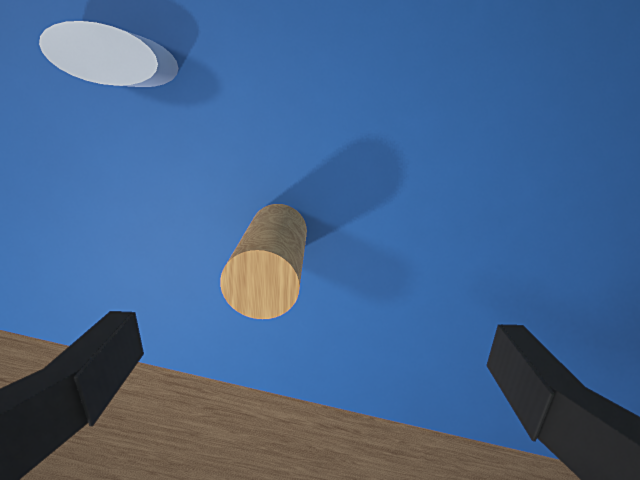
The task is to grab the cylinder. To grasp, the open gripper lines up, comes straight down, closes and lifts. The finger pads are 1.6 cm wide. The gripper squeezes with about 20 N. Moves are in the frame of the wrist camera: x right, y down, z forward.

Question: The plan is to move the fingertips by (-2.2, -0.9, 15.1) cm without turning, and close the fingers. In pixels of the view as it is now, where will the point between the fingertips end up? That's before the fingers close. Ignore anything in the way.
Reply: (289, 268)

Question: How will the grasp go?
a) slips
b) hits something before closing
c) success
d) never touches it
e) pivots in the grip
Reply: c

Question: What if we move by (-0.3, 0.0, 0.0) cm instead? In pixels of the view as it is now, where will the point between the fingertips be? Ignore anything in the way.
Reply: (306, 339)
